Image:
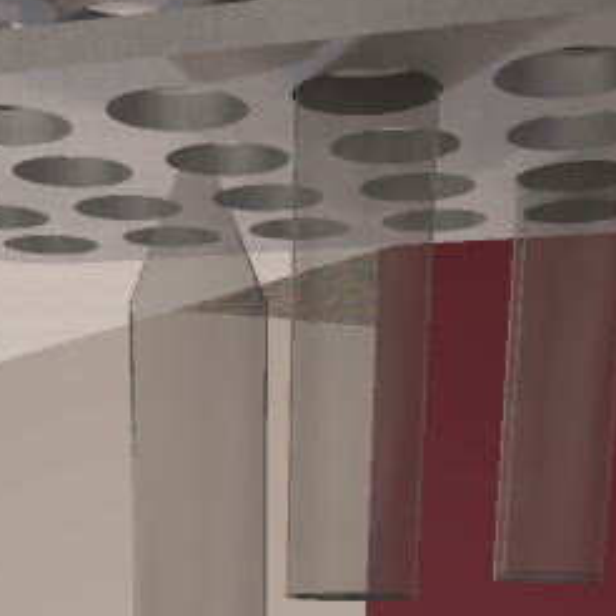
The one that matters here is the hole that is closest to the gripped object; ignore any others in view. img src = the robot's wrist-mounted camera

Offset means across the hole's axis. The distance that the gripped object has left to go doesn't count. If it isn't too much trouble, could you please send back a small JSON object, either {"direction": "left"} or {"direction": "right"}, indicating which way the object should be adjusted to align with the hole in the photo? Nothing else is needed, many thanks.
{"direction": "left"}
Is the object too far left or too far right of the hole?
right
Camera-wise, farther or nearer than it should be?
Nearer
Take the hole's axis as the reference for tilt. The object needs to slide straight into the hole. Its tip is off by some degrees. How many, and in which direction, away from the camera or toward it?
4 degrees, away from the camera.
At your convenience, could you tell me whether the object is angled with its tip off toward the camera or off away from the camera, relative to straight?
Away
